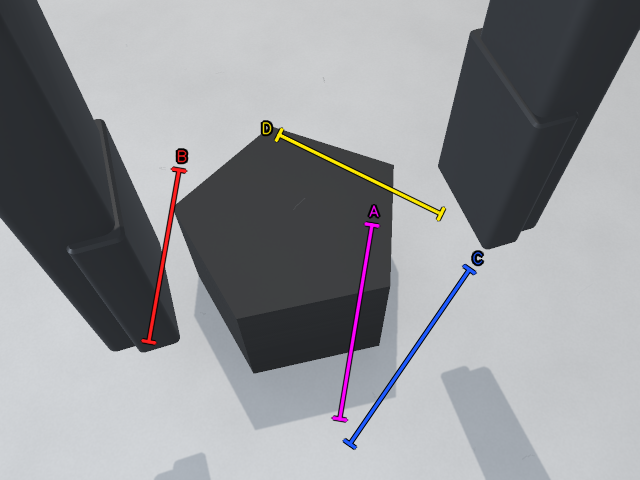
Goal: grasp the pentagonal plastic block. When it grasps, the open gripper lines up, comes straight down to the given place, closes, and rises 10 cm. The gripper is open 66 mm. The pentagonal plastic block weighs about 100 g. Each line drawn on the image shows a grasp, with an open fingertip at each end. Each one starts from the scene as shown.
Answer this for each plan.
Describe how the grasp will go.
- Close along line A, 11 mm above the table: A finger hits the pentagonal plastic block on the way in.
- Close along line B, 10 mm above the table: It slips out as the fingers close.
